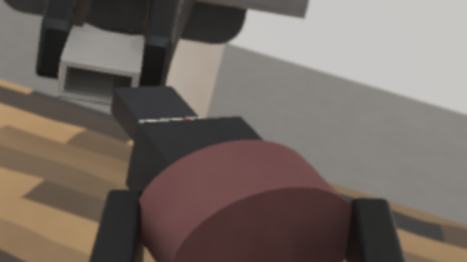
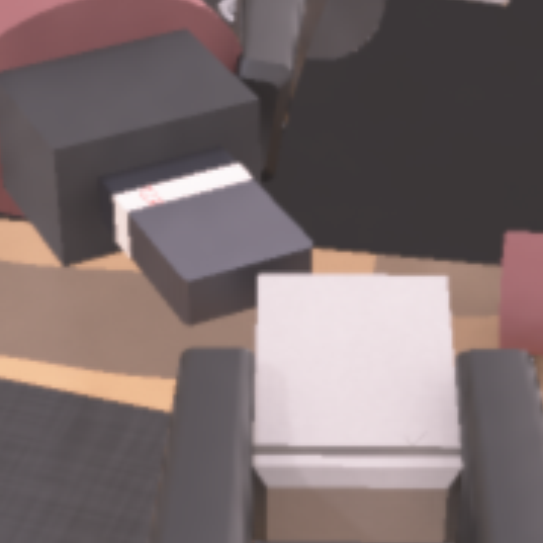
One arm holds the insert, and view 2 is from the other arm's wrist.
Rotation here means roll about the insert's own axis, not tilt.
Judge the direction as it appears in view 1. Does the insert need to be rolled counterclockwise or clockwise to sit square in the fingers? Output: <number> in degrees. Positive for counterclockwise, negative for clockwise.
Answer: 12

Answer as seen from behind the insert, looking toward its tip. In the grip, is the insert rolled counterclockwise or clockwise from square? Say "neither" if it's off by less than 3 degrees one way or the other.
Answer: clockwise

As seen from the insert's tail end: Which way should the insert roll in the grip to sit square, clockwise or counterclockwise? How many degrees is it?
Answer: counterclockwise, 12 degrees

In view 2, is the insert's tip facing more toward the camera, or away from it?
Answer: toward
